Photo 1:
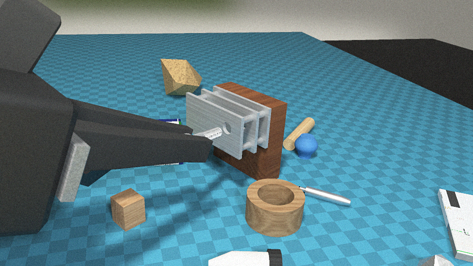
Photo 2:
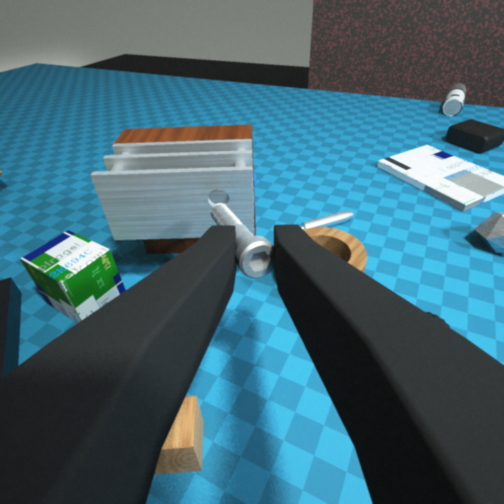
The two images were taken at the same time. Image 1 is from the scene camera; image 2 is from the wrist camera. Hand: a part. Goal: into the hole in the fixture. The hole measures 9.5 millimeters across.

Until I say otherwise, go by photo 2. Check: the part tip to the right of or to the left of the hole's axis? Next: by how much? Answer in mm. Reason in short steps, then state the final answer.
Tip at (219, 211), hole at (218, 198)
Gap along the axis ≈ 10.3 mm
Pushed straight in, it lands at (221, 198)
Its miss has a component of 2.6 px right
Scale that way ≈ 2.31 px/mm
Offset = 2.6 / 2.31 = 1.1 mm
Final answer: Right, 1.1 mm
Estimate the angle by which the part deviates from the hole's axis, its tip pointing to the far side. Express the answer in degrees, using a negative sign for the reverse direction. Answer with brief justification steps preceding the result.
Tip at (219, 211)
30 mm back along its center line: (241, 239)
If it were straight, that would be at (213, 259)
The difference has a component of 19.0 px to the near side
At about 2.24 px/mm, that's 19.0 / 2.24 = 8.5 mm
Its rear end leans asin(8.5 / 30) = 16° that way, so its tip points to the far side
Final answer: +16
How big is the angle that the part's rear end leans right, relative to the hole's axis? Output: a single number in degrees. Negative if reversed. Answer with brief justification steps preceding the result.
Tip at (219, 211)
30 mm back along its center line: (241, 239)
If it were straight, that would be at (213, 259)
The difference has a component of 25.1 px right
At about 2.91 px/mm, that's 25.1 / 2.91 = 8.6 mm
Its rear end leans asin(8.6 / 30) = 17° that way, so its tip points left
Final answer: +17
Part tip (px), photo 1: (217, 132)
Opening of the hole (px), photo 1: (226, 128)
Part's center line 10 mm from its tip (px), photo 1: (211, 134)
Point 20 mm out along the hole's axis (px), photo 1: (206, 135)
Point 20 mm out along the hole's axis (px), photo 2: (214, 225)
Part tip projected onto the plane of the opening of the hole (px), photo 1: (227, 128)
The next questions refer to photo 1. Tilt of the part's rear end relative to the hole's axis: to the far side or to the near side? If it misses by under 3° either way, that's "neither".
Near side
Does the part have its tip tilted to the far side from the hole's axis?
Yes
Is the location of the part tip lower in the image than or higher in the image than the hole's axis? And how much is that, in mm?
Lower, 0.7 mm
